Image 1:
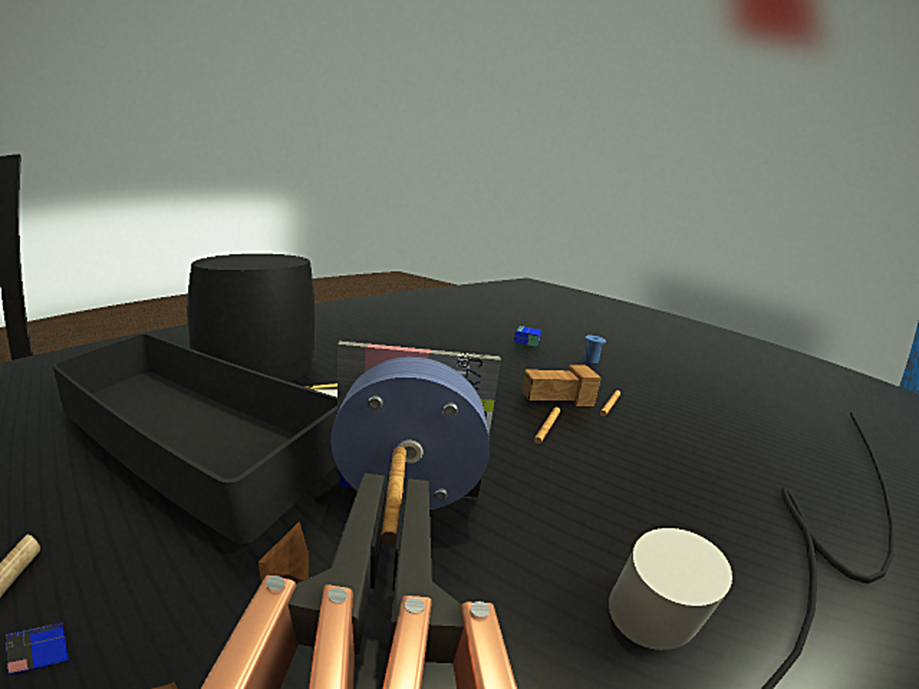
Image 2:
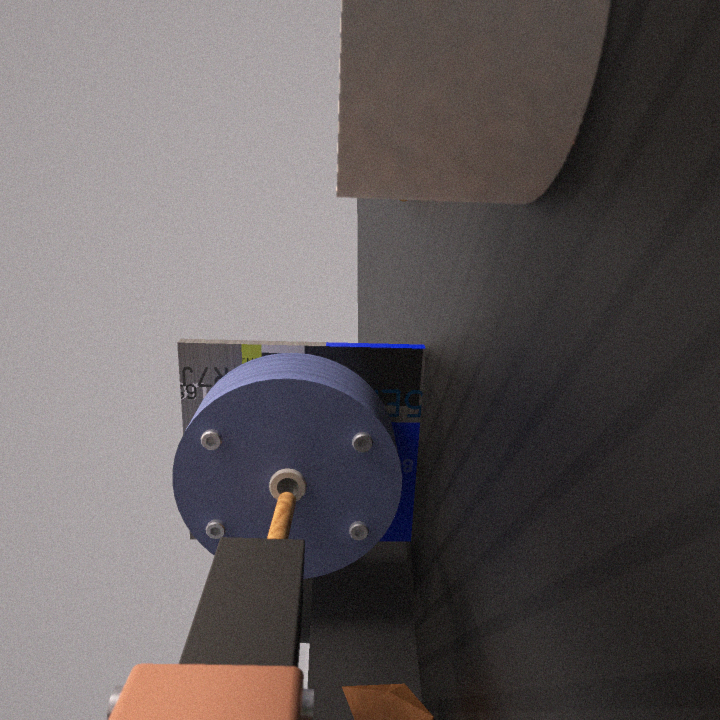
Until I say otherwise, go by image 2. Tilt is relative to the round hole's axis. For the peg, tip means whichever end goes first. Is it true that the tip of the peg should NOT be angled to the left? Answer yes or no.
no

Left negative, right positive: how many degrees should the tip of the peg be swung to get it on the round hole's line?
-2.9°

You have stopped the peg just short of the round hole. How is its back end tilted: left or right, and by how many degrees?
Left, 2.9°

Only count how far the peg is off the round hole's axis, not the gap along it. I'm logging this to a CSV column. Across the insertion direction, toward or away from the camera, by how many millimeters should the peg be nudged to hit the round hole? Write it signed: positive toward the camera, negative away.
4.1
